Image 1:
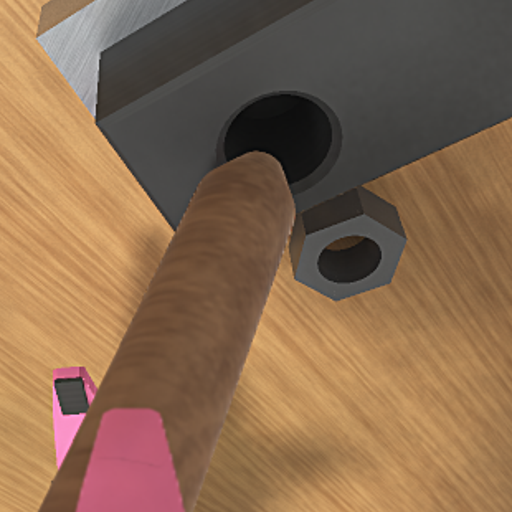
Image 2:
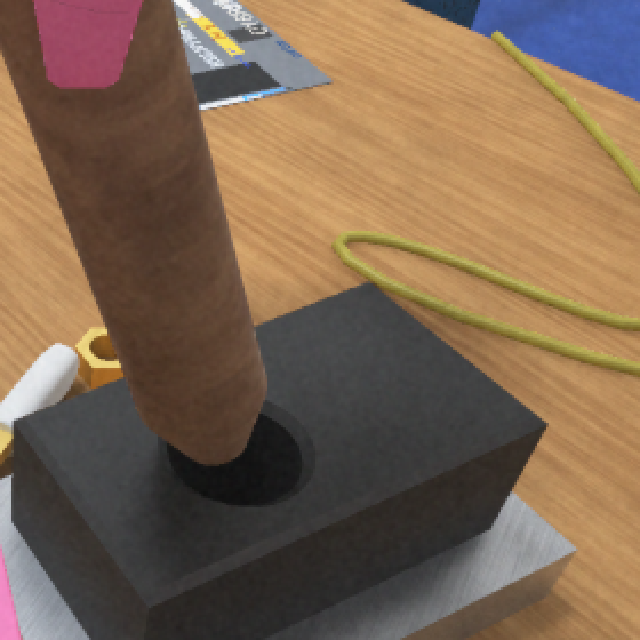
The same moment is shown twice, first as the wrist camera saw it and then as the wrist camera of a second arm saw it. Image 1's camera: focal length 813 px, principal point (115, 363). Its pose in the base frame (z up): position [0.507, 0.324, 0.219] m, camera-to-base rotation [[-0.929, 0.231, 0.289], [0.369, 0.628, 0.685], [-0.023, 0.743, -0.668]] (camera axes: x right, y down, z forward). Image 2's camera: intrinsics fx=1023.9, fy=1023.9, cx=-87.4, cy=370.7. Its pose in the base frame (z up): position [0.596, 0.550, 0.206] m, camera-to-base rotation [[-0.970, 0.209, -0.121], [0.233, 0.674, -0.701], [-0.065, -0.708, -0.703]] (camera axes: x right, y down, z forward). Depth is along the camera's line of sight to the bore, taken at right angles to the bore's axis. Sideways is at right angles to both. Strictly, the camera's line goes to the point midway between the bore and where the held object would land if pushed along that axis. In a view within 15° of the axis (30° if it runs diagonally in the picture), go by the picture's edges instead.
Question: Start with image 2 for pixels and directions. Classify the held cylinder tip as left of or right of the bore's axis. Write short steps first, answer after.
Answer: Tip at (215, 440), bore at (235, 446)
Gap along the axis ≈ 5.2 mm
Pushed straight in, it lands at (211, 458)
Its miss has a component of 20.7 px left
Scale that way ≈ 5.51 px/mm
Offset = 20.7 / 5.51 = 3.8 mm
Answer: Left
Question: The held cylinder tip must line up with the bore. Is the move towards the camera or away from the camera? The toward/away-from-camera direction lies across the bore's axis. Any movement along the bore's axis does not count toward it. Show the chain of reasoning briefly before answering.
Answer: Image 2: tip at (215, 440), bore at (235, 446)
Image 1: tip at (258, 173), bore at (278, 147)
Let g be the gap along the axis, d the offset away from image 2's camera, and s the offset to the right in image 2
s ≈ -3.8 mm
In image 2 it looks 0.2 mm out along the axis: 0.67 g + 0.74 d + 0.01 s = 0.2
In image 1 it looks 4.5 mm out along the axis: 0.56 g - 0.71 d + 0.42 s = 4.5
Solving: g = 5.3 mm, d = -4.4 mm
Answer: Away
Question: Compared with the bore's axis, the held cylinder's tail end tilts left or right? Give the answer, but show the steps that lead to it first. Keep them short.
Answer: Tip at (215, 440)
50 mm back along its center line: (151, 237)
If it were straight, that would be at (262, 222)
The difference has a component of 104.5 px left
At about 6.72 px/mm, that's 104.5 / 6.72 = 15.6 mm
Its tail end leans asin(15.6 / 50) = 18° that way, so its tip points right
Answer: Left
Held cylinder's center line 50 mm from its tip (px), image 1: (197, 318)
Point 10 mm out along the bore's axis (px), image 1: (283, 173)
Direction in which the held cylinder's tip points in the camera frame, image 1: [0.35, -0.71, 0.61]
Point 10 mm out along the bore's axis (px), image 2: (244, 411)
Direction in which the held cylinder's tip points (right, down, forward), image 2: [0.39, 0.67, 0.63]
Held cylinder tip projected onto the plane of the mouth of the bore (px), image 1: (256, 160)
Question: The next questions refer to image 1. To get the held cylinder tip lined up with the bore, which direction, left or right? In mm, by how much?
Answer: Right, 5.4 mm
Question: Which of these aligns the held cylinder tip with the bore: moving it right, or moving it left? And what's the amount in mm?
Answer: Right, 5.4 mm
